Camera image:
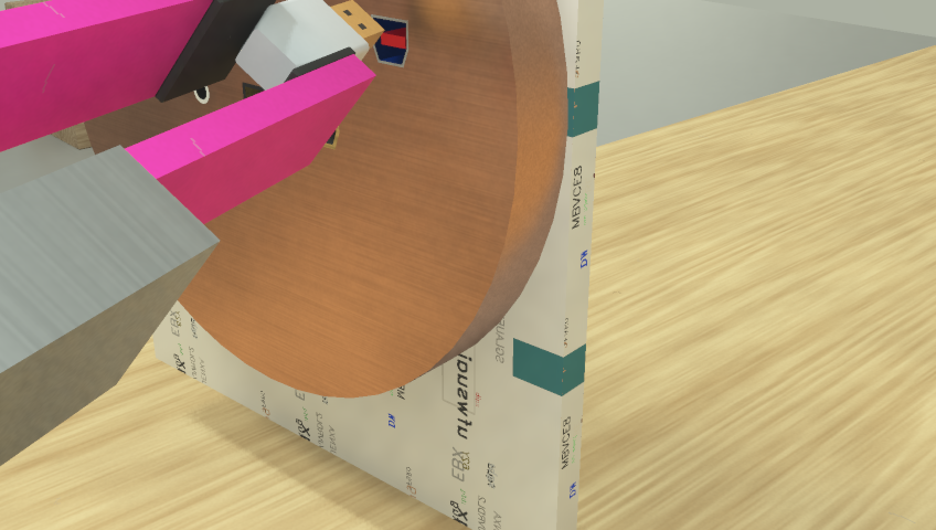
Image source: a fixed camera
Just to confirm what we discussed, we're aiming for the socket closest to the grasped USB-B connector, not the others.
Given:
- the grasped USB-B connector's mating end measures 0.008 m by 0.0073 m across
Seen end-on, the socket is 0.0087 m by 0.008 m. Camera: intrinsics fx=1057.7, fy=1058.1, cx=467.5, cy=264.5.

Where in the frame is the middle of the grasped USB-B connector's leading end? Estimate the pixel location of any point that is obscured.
[358, 29]
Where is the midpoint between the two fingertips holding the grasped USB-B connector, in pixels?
[286, 63]
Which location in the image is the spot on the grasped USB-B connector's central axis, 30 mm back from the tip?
[272, 61]
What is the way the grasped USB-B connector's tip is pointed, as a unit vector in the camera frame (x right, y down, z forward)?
[0.36, -0.36, 0.86]
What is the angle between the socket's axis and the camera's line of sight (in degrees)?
46 degrees
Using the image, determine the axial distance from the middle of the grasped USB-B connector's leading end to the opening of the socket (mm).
8.0 mm
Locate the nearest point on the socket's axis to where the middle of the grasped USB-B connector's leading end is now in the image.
[359, 48]
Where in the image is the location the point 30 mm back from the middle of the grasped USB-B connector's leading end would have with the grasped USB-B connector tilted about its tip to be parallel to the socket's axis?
[224, 57]
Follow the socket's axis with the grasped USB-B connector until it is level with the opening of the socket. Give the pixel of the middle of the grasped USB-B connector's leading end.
[389, 23]
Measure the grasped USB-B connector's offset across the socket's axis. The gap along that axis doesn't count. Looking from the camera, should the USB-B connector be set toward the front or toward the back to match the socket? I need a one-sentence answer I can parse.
It should be set toward the back.
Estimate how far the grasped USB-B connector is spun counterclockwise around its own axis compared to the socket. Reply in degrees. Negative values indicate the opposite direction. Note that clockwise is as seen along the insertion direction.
-38
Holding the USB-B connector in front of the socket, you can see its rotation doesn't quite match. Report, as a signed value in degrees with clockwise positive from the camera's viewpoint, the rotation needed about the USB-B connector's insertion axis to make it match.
-38 degrees
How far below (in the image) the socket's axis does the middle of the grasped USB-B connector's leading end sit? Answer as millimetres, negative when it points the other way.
-3.3
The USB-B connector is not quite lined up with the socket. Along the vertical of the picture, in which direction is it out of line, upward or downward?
Upward
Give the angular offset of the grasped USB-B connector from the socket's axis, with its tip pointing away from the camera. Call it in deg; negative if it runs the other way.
+19
